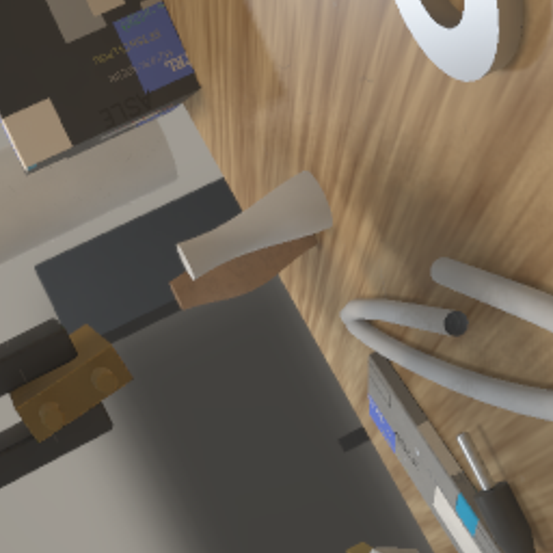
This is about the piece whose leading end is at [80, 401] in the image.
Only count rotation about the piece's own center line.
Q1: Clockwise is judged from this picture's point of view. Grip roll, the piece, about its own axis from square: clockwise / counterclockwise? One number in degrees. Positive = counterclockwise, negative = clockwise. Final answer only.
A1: 7.1
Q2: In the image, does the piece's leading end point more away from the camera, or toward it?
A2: Toward
